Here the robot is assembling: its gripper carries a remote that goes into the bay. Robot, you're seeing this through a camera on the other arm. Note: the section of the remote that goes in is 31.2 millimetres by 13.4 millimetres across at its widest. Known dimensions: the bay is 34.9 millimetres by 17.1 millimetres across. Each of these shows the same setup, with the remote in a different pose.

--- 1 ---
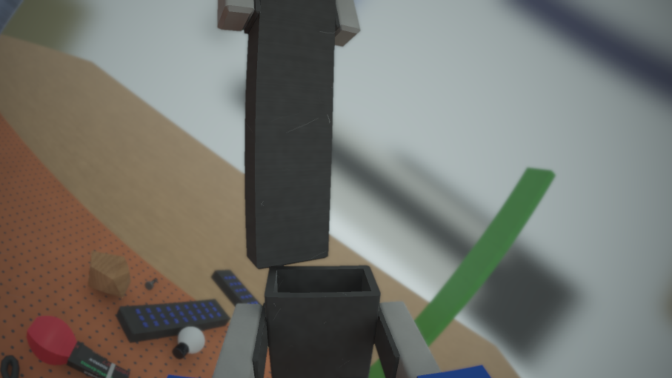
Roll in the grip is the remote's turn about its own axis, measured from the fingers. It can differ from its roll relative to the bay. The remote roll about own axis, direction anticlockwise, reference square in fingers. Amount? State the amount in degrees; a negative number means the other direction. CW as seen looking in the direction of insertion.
0

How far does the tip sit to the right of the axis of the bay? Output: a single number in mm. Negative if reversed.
-13.3

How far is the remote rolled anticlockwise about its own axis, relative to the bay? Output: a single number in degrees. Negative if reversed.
26

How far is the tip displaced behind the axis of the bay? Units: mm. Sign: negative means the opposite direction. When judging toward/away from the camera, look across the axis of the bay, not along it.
14.0

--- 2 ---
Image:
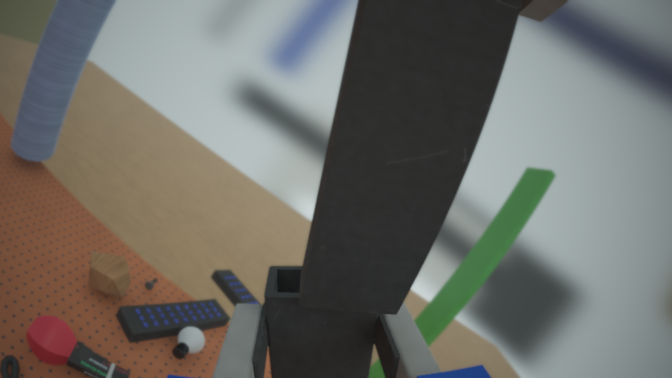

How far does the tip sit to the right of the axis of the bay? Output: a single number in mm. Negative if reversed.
9.1

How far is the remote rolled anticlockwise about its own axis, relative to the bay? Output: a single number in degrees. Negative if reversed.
-1

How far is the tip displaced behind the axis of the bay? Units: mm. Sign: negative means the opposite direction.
-17.0

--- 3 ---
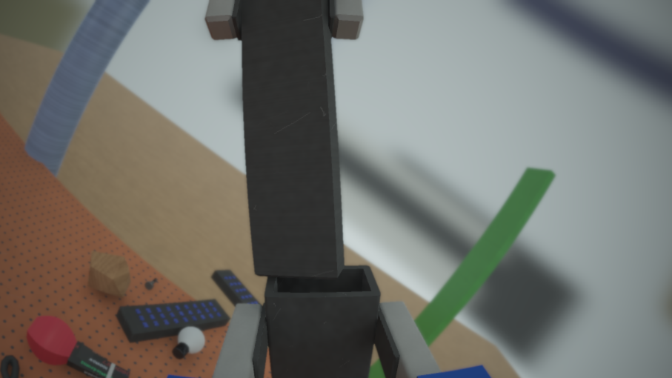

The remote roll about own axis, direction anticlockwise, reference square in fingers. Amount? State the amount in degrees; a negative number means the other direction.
-18

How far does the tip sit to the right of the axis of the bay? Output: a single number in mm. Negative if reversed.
-8.0

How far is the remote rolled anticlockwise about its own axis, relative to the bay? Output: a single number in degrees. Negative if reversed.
-17

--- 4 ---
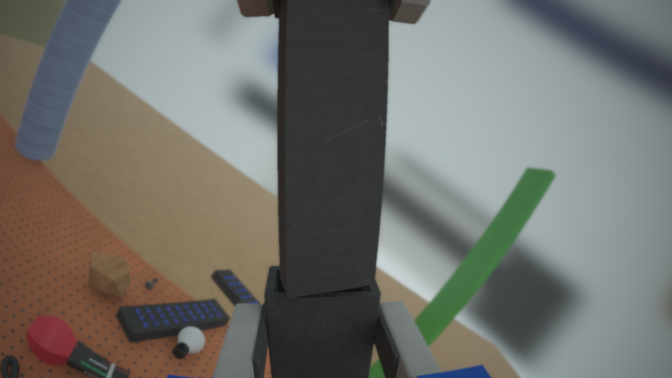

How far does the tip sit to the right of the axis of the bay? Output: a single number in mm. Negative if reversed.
1.9

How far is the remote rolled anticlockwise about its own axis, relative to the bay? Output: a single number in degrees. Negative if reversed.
14

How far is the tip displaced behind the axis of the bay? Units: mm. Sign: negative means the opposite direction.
-6.2

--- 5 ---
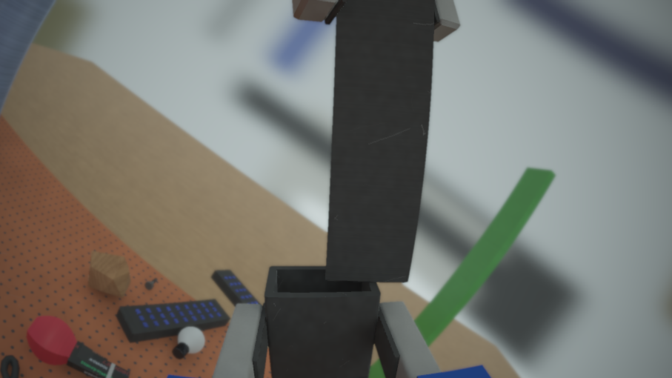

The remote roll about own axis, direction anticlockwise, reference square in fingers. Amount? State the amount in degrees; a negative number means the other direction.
-22

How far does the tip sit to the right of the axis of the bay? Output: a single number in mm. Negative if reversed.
16.6

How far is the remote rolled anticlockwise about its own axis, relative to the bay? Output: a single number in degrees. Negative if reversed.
-5

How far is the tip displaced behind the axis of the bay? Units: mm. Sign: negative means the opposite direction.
5.2

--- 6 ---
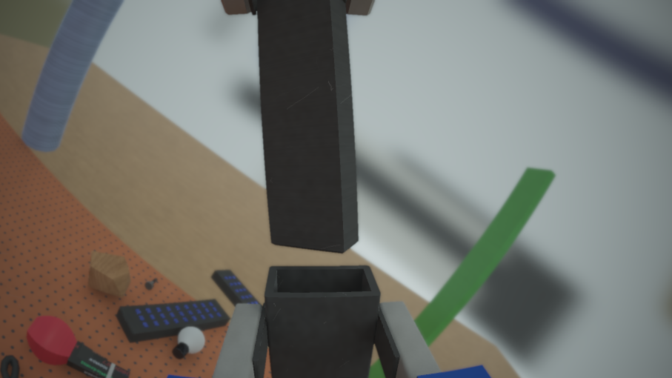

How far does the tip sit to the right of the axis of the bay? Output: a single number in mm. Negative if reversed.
-3.0

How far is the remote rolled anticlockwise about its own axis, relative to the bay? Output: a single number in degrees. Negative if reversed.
-32

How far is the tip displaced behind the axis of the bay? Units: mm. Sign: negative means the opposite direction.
7.0
